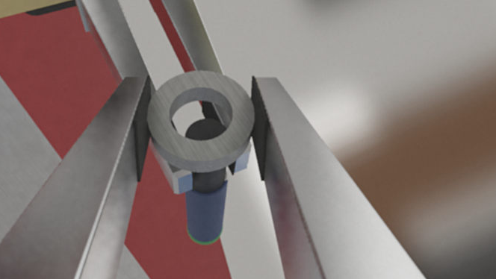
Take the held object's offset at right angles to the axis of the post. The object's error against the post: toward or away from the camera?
Toward
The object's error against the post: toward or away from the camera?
Toward
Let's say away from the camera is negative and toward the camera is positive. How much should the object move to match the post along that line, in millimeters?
-7 mm
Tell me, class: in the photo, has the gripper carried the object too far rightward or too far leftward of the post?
It has carried it too far leftward.
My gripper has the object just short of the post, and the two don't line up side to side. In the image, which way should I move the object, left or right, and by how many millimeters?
Right, 2 mm
